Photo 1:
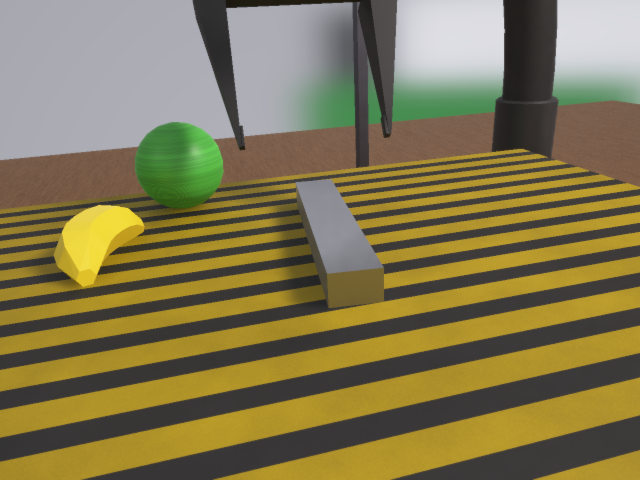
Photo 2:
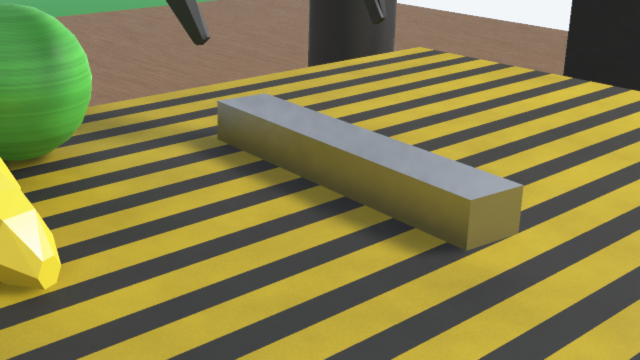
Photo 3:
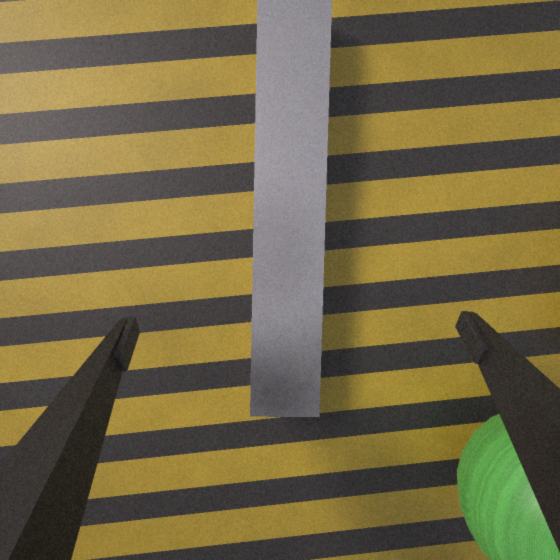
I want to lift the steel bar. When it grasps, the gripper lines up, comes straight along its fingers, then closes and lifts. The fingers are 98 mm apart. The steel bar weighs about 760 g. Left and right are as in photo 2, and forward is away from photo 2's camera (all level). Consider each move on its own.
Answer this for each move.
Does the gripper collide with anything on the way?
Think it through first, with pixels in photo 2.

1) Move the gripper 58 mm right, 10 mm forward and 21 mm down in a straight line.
Path of the gripper's tip: [298, 30] to [422, 74]
Height above the table: 61 mm to 40 mm
Nothing is in the way.
Answer: No

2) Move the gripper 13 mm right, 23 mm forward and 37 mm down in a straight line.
Path of the gripper's tip: [298, 30] to [323, 99]
Height above the table: 61 mm to 24 mm
Nothing is in the way.
Answer: No
